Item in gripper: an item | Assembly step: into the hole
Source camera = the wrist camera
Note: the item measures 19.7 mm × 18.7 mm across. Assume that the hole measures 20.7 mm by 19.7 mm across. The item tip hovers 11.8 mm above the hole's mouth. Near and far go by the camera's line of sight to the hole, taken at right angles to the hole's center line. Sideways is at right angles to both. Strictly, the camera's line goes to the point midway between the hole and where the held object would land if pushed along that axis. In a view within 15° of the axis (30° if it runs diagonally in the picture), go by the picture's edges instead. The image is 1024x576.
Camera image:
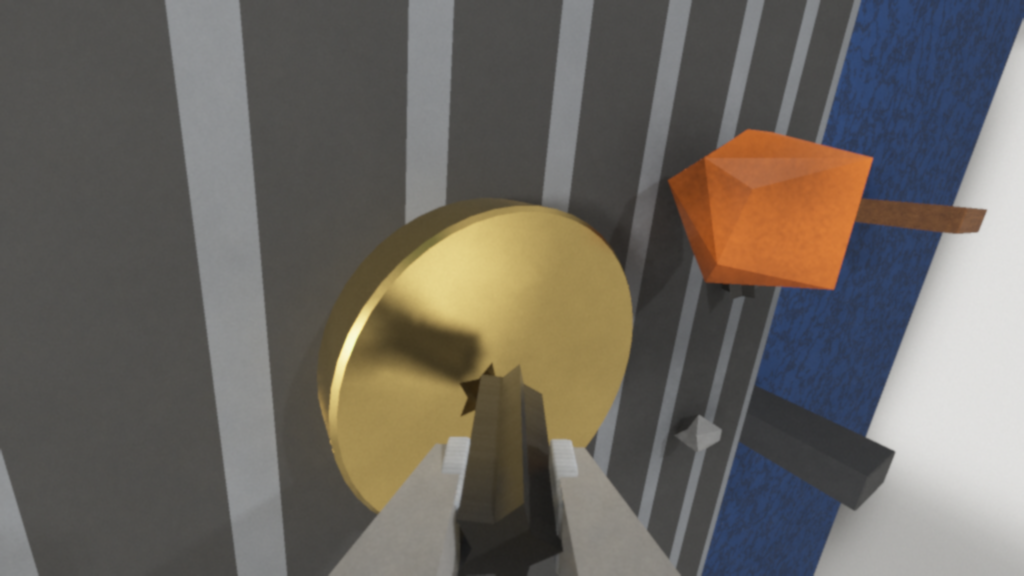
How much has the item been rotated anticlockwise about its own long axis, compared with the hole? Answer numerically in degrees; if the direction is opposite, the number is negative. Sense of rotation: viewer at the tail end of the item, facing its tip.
-2

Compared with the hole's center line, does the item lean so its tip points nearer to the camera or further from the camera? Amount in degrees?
Further, 25°

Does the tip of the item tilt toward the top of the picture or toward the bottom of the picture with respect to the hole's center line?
Up
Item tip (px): (508, 393)
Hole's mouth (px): (483, 392)
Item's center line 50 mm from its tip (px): (504, 532)
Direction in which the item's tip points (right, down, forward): [0.02, -0.23, 0.97]
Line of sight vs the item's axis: 29°
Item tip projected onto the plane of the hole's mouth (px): (489, 375)
